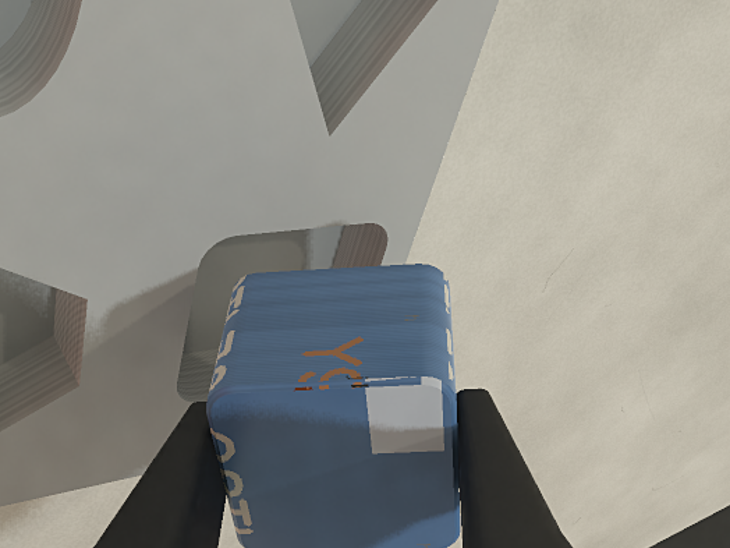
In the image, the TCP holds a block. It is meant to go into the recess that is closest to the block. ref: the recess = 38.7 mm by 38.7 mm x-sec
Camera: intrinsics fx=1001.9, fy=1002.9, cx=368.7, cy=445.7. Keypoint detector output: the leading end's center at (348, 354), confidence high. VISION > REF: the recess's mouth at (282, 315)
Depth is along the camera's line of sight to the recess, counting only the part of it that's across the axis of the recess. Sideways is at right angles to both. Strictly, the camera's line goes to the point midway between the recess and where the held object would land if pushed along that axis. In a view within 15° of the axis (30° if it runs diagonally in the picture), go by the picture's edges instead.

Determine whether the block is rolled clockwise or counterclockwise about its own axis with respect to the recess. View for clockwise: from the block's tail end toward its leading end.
Counterclockwise
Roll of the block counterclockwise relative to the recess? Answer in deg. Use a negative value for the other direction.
19
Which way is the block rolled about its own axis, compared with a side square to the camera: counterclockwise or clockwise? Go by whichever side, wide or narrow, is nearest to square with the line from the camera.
Counterclockwise
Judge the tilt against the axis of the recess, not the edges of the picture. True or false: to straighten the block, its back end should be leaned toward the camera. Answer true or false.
false
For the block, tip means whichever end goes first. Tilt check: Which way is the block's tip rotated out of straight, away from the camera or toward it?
The tip is rotated 24° away from the camera.
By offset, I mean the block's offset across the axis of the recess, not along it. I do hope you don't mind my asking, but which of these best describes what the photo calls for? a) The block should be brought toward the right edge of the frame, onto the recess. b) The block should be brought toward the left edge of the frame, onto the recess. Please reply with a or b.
b
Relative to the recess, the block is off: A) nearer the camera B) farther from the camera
A
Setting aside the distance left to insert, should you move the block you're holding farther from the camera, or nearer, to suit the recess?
Farther
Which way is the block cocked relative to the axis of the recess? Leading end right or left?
Right
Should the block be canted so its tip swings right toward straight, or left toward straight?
Left
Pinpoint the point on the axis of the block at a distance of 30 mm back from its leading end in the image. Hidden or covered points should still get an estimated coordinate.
(339, 473)
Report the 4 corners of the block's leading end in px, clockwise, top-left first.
(234, 275), (443, 264), (449, 425), (265, 433)
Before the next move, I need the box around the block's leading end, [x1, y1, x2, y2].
[234, 264, 449, 433]
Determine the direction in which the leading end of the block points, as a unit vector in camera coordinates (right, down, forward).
[0.03, -0.67, 0.74]
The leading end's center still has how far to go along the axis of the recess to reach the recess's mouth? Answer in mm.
19.1 mm
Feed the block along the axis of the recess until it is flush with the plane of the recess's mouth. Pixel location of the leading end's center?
(298, 287)
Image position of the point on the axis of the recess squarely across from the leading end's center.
(330, 383)
